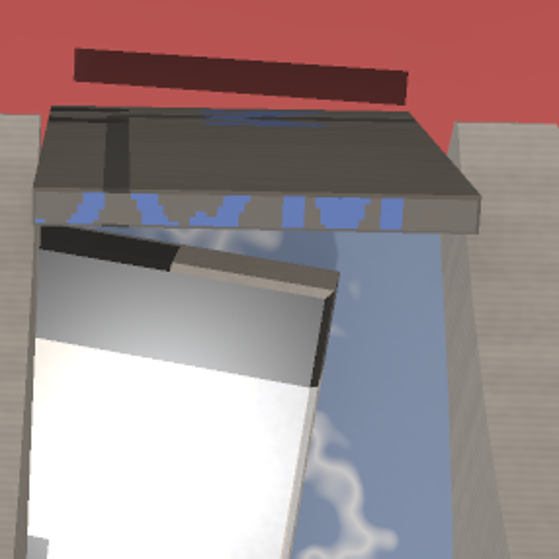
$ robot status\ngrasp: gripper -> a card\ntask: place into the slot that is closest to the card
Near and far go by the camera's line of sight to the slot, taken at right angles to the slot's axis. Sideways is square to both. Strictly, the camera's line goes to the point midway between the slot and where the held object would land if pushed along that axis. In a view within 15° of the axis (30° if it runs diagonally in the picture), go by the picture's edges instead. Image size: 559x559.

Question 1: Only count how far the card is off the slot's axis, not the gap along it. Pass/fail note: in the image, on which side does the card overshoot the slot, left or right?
Right
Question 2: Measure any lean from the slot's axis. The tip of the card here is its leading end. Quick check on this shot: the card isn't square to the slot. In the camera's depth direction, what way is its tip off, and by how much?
Away from the camera, 11°
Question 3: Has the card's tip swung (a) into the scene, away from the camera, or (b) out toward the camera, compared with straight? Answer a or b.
a
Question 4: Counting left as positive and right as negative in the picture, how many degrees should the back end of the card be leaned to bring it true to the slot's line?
6°
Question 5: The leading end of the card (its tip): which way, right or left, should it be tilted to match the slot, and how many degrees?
Right, 6°
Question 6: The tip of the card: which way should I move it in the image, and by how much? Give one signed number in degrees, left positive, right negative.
-6°
